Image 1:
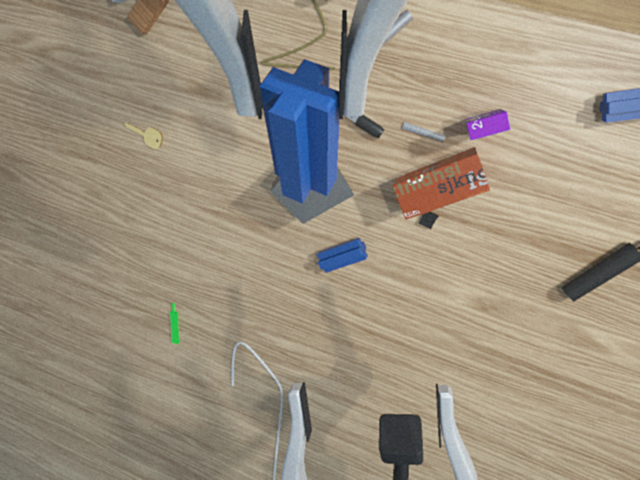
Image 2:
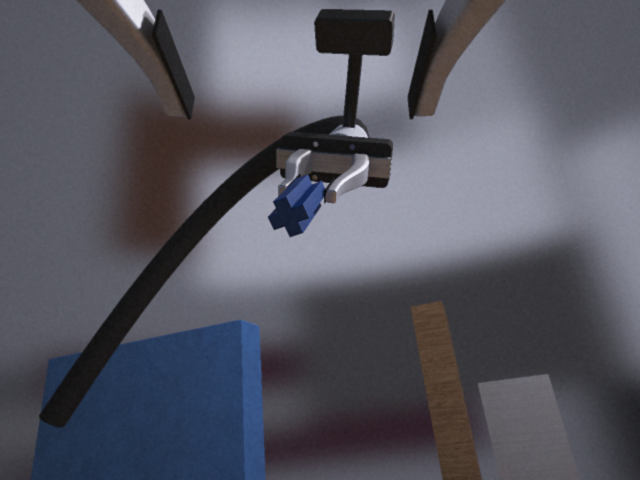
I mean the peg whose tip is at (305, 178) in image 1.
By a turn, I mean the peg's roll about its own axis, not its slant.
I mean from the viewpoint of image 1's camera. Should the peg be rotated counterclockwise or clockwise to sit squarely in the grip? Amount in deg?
Counterclockwise, 26°

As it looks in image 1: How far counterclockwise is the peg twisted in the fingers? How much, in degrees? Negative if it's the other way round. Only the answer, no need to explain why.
-26

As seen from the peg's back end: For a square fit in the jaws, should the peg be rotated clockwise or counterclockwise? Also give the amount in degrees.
Counterclockwise, 26°

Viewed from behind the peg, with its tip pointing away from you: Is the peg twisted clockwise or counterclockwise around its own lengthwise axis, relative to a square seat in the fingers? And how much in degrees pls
Clockwise, 26°
